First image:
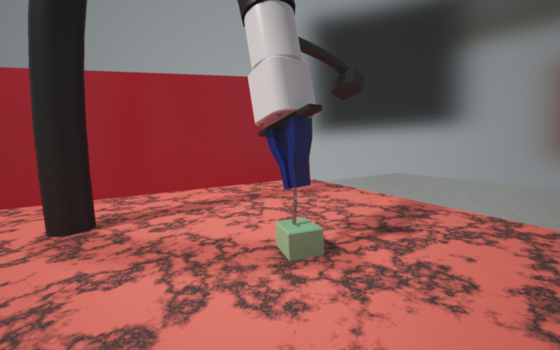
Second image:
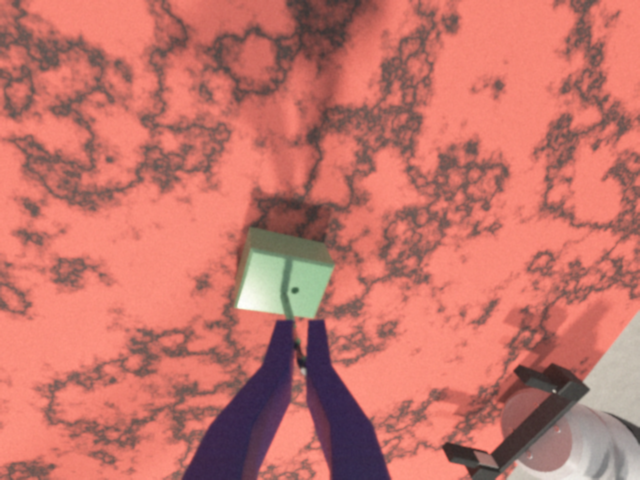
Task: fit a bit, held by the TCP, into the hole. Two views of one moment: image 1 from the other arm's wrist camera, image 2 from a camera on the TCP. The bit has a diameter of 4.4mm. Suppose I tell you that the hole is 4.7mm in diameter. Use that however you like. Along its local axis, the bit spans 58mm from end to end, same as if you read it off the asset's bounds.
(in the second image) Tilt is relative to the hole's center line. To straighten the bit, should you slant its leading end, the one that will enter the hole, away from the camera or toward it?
toward

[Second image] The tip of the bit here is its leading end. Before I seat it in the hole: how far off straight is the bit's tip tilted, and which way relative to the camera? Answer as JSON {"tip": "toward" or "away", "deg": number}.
{"tip": "away", "deg": 6}

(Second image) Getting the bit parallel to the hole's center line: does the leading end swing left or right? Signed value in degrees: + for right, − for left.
+2

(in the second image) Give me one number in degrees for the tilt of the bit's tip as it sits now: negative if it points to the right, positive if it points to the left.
+2°

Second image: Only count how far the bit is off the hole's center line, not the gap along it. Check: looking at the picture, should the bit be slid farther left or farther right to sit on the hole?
Farther right

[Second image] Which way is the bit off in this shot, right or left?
It's off to the left.

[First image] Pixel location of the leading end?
[293, 223]

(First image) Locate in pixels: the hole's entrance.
[299, 225]

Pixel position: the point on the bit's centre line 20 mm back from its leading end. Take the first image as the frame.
[294, 205]

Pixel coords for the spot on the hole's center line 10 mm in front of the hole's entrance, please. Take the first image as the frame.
[298, 216]

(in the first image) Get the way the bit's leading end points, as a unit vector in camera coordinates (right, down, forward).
[-0.05, 1.00, 0.07]

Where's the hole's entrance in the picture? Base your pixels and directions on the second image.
[295, 290]

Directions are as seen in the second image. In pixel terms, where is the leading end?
[283, 295]

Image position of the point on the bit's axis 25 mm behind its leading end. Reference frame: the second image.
[291, 321]

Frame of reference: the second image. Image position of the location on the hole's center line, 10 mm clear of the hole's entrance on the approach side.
[297, 301]

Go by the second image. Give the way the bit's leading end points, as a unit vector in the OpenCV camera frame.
[-0.24, -0.33, 0.91]

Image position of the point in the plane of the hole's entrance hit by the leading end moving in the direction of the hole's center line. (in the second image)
[283, 294]

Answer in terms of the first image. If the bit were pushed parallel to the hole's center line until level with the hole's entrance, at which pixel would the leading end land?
[294, 224]
